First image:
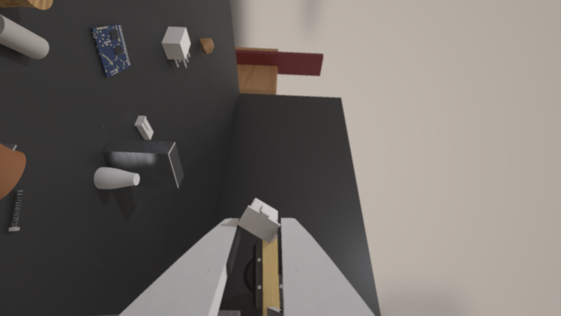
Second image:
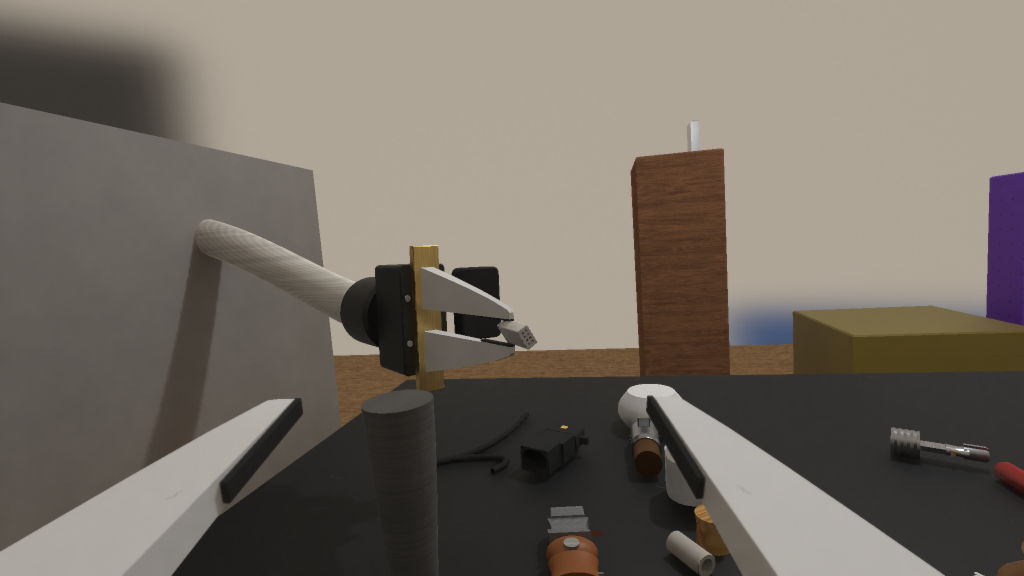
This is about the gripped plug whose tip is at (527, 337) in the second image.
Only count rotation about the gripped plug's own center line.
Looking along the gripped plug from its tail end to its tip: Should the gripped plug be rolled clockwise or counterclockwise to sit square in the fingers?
counterclockwise
